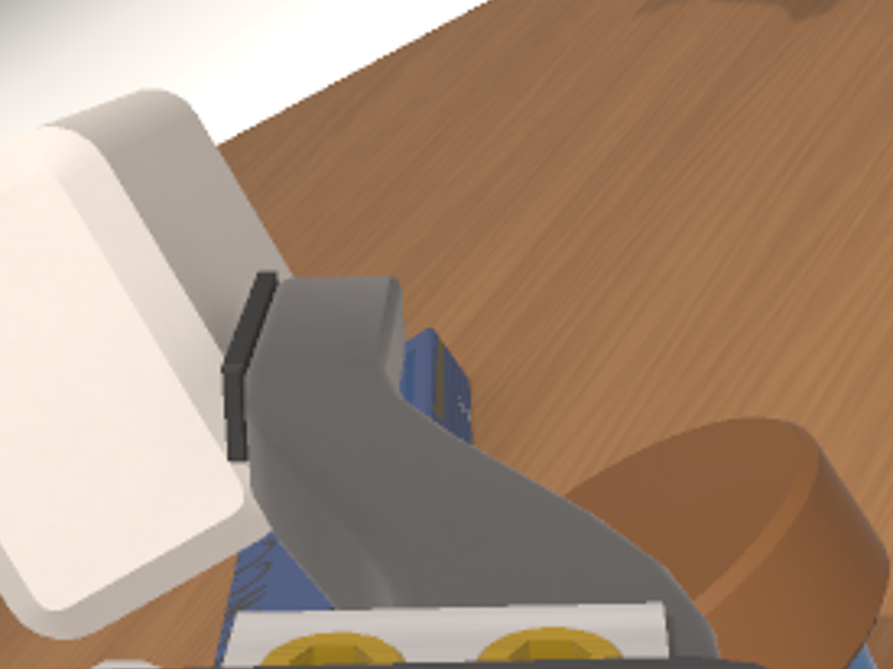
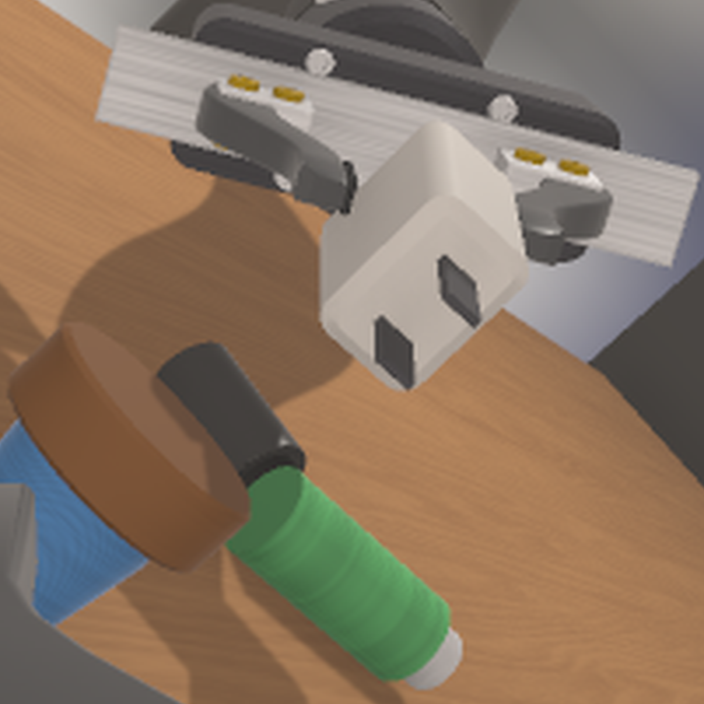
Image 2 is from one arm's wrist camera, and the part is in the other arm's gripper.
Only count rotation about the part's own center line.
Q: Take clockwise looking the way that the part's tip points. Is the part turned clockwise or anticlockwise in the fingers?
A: Anticlockwise
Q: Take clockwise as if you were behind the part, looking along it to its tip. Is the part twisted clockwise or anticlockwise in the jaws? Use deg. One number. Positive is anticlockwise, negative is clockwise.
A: 28.2
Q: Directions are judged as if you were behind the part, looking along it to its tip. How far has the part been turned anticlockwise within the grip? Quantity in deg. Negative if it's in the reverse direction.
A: 28.2
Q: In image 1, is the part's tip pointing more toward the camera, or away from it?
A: Away
